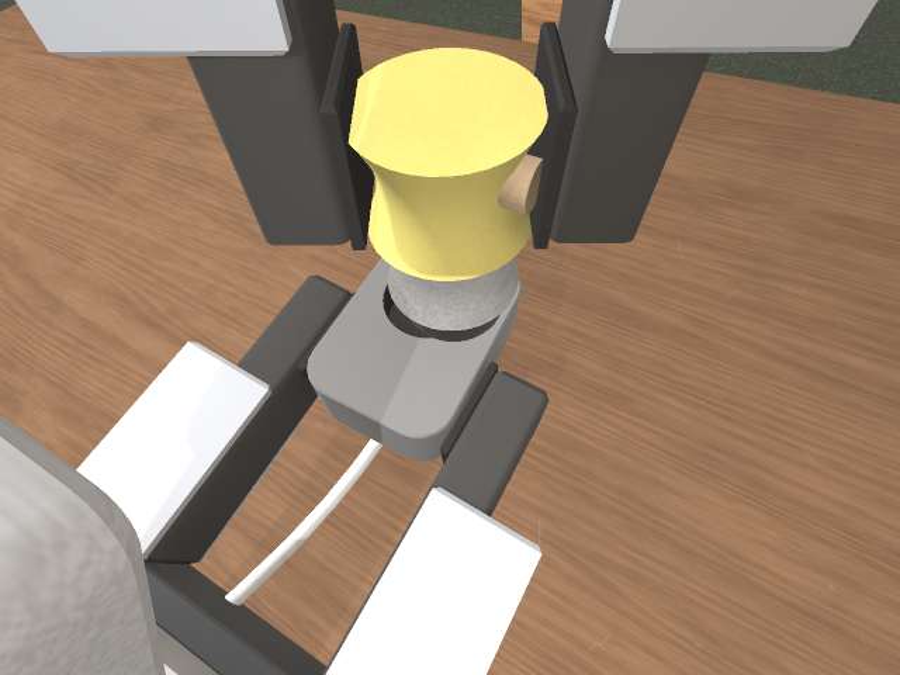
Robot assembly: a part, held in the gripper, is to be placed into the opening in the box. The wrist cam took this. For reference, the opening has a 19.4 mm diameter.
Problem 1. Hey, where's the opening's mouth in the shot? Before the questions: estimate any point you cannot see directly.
(428, 298)

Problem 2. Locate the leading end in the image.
(454, 302)

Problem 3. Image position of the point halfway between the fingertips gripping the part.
(449, 204)

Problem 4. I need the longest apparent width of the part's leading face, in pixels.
92 px

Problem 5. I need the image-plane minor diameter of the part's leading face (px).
75 px

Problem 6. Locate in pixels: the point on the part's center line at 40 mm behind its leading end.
(444, 120)

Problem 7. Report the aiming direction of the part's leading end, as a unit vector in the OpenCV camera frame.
[0.04, 0.52, 0.85]

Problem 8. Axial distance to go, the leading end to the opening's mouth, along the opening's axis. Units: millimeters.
10 mm

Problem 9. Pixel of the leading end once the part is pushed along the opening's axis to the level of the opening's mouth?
(454, 327)

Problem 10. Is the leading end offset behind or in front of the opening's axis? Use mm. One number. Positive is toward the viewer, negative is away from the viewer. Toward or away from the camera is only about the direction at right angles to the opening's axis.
+8

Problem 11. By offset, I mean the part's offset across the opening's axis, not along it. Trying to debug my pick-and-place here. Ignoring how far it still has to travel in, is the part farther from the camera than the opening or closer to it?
Closer

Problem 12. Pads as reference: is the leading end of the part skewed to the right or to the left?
Right

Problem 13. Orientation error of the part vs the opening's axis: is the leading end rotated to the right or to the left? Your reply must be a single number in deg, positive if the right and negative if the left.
+2

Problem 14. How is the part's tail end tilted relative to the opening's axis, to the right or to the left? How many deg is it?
Left, 2°
